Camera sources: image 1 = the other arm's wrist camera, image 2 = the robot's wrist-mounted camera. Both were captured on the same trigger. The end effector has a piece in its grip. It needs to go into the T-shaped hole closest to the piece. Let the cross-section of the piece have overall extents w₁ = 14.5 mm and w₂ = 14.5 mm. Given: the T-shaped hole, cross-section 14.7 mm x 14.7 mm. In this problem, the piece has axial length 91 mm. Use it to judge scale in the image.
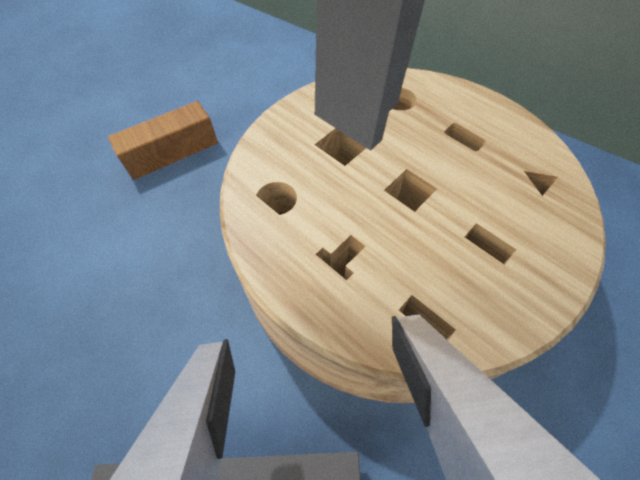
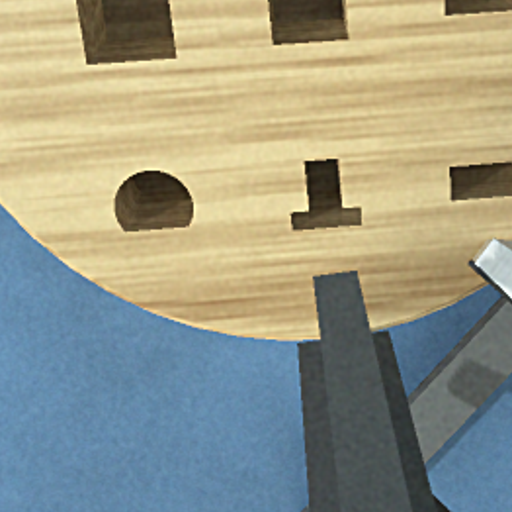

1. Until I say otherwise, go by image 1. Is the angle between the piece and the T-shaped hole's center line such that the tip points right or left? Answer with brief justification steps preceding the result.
Tip at [363, 115]
20 mm back along its center line: [380, 17]
If it were straight, that would be at [375, 17]
The difference has a component of 4.3 px right
At about 6.27 px/mm, that's 4.3 / 6.27 = 0.7 mm
Its tail end leans asin(0.7 / 20) = 2° that way, so its tip points left
Final answer: left
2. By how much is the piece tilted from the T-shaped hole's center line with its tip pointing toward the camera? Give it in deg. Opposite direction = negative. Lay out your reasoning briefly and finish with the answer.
If it were straight, the piece would be seen about 49° from end-on
It's seen about 49° from end-on
Its tail end leans 49 - 49 = 0°
Final answer: 0
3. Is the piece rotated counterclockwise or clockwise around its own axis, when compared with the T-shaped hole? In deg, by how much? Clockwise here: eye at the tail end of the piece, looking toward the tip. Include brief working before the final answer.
Across its tip, its midline runs from [338, 99] to [390, 131]
Matched to the T-shaped hole, that would run from [339, 99] to [389, 132]
So it's rolled about 2° counterclockwise
Final answer: counterclockwise, 2°
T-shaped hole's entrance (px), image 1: [344, 253]
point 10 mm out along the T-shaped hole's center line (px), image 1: [346, 239]
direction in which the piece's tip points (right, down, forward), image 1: [-0.03, 0.50, 0.87]
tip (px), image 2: [340, 315]
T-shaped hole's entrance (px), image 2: [324, 194]
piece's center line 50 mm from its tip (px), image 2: [368, 479]
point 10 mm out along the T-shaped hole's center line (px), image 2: [325, 209]
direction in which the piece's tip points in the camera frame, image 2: [-0.13, -0.37, 0.92]
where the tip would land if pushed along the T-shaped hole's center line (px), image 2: [329, 195]
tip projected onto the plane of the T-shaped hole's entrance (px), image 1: [346, 255]
